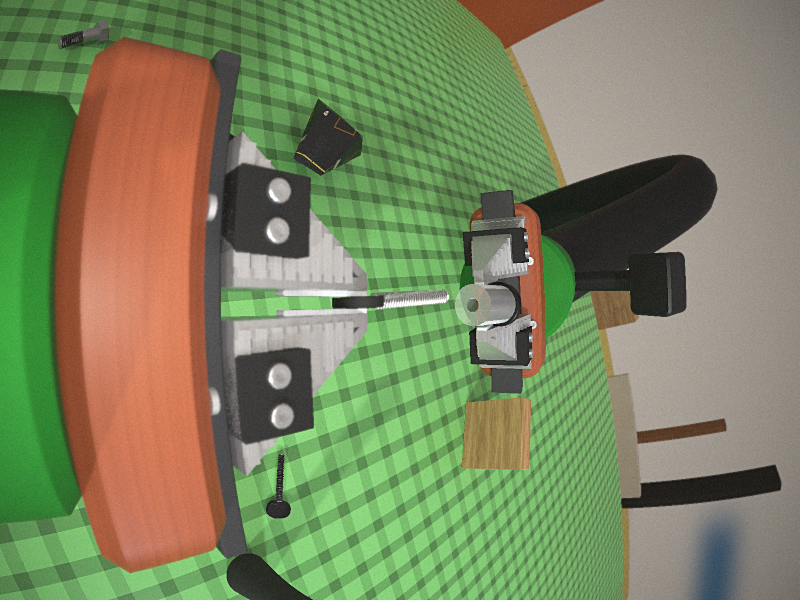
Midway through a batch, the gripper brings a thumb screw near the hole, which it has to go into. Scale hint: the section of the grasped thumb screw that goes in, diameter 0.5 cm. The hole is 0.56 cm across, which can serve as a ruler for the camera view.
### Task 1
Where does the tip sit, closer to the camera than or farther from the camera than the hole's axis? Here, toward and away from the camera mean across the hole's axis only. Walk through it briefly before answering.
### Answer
Tip at (443, 296), hole at (472, 305)
Gap along the axis ≈ 24.1 mm
Pushed straight in, it lands at (478, 296)
Its miss has a component of 6.4 px closer to the camera
Scale that way ≈ 2.18 px/mm
Offset = 6.4 / 2.18 = 2.9 mm
Answer: Closer
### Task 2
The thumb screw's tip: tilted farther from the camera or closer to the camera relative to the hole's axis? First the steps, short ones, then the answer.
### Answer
If it were straight, the thumb screw would be seen about 35° from end-on
It's seen about 40° from end-on
Its back end leans 40 - 35 = 5° farther from the camera, so its tip points closer to the camera
Answer: Closer
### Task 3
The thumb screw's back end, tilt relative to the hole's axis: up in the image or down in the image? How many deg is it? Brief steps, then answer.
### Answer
Tip at (443, 296)
30 mm back along its center line: (375, 301)
If it were straight, that would be at (382, 296)
The difference has a component of 4.5 px down in the image
At about 3.52 px/mm, that's 4.5 / 3.52 = 1.3 mm
Its back end leans asin(1.3 / 30) = 2° that way, so its tip points up in the image
Answer: Down, 2 degrees
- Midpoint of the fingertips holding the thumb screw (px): (362, 302)
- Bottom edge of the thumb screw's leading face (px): (443, 303)
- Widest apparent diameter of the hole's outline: 14 px
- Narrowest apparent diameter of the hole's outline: 12 px
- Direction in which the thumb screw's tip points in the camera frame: [0.73, -0.05, 0.68]
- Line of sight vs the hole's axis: 31 degrees
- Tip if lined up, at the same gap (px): (436, 306)
